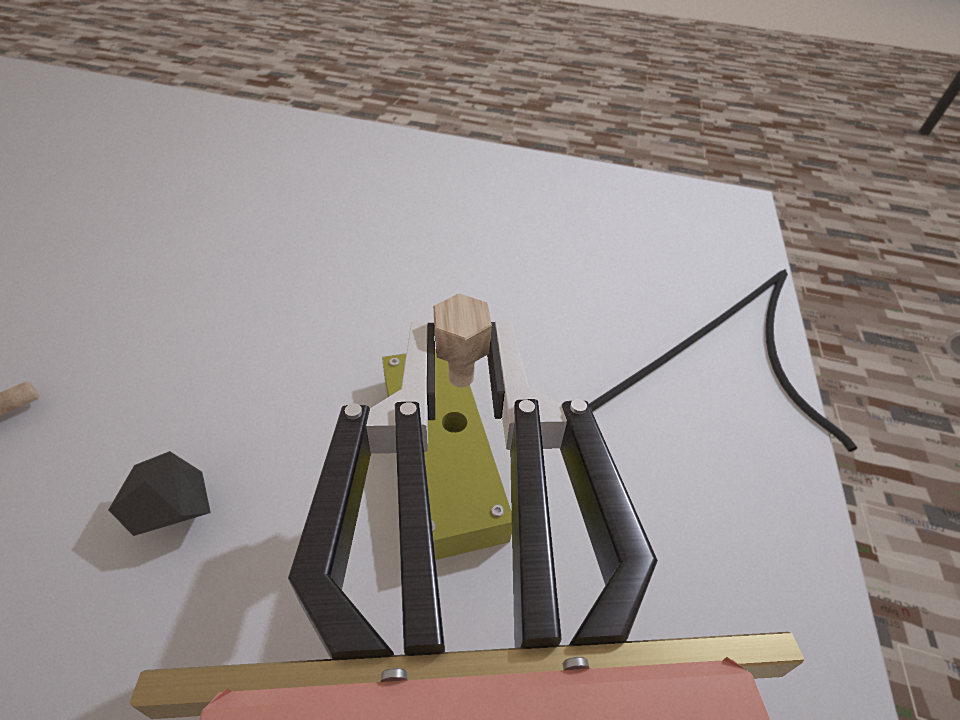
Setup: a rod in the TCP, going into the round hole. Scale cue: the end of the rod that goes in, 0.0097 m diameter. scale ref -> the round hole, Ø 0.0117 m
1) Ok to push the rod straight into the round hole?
No. Tilt the rod's tail end 5 degrees further from the camera, pivoting on its tip. Shift the rod 2.1 mm to the left and 10.1 mm further from the camera. Then guide it straight in.
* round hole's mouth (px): (454, 422)
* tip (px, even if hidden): (461, 378)
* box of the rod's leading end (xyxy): [451, 370, 471, 386]
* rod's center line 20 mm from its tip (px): (461, 344)
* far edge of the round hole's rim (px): (455, 411)
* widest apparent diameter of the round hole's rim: 26 px
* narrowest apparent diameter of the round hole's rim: 21 px
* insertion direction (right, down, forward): [-0.06, 0.68, 0.73]
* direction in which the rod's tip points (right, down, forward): [-0.04, 0.62, 0.79]
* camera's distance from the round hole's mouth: 23.5 cm
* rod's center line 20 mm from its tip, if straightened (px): (462, 341)
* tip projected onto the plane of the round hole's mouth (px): (458, 440)
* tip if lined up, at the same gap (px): (456, 358)
